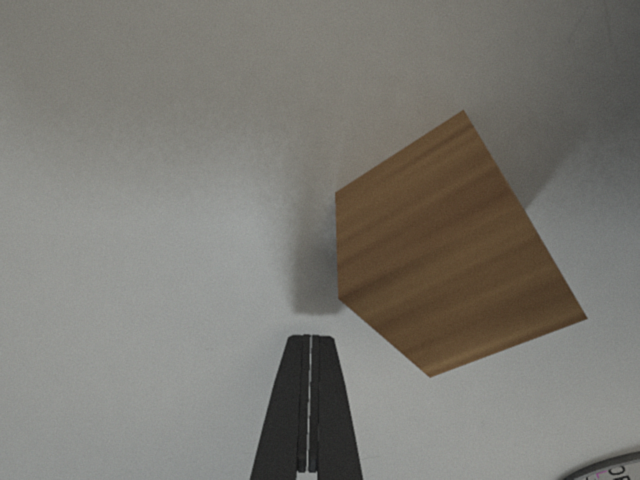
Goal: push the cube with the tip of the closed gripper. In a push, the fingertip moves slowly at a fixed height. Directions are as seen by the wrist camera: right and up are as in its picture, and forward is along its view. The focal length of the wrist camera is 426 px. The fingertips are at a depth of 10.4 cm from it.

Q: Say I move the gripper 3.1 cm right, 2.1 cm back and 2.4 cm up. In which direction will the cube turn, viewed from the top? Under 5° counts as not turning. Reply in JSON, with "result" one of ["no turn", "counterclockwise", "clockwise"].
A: {"result": "counterclockwise"}
